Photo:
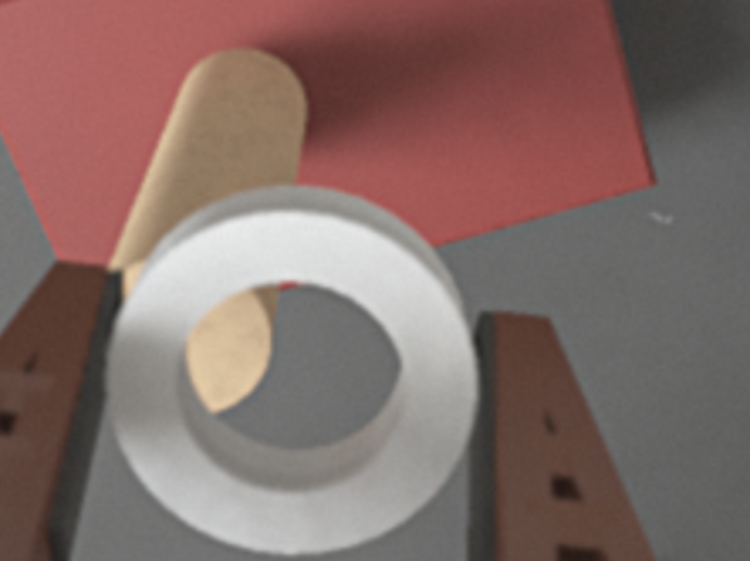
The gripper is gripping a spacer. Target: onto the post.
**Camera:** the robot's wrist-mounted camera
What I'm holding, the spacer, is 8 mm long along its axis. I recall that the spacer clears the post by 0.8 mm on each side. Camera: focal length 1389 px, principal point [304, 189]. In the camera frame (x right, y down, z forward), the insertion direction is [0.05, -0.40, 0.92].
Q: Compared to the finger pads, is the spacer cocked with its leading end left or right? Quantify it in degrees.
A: 0°

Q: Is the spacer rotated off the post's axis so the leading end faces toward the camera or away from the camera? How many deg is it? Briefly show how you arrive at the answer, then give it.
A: If it were straight, the spacer would be seen about 30° from end-on
It's seen about 23° from end-on
Its back end leans 30 - 23 = 7° toward the camera, so its leading end points away from the camera
Answer: Away, 7°

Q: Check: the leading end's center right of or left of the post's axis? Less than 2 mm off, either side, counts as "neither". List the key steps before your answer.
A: Leading end at [294, 351], post at [179, 338]
Gap along the axis ≈ 8.9 mm
Pushed straight on, it lands at [300, 300]
Its miss has a component of 111.4 px right
Scale that way ≈ 11.15 px/mm
Offset = 111.4 / 11.15 = 10.0 mm
Answer: Right

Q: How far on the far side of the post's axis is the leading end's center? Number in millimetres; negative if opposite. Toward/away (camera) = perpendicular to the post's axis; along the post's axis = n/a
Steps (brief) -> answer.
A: Leading end at [294, 351], post at [179, 338]
Gap along the axis ≈ 8.9 mm
Pushed straight on, it lands at [300, 300]
Its miss has a component of 60.2 px toward the camera
Scale that way ≈ 9.76 px/mm
Offset = 60.2 / 9.76 = 6.2 mm
Answer: -6.2
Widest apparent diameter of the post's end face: 182 px
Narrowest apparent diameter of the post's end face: 156 px
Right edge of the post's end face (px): [268, 355]
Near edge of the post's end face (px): [194, 258]
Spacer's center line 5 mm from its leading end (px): [292, 375]
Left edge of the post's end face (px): [90, 320]
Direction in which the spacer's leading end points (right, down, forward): [0.04, -0.28, 0.96]
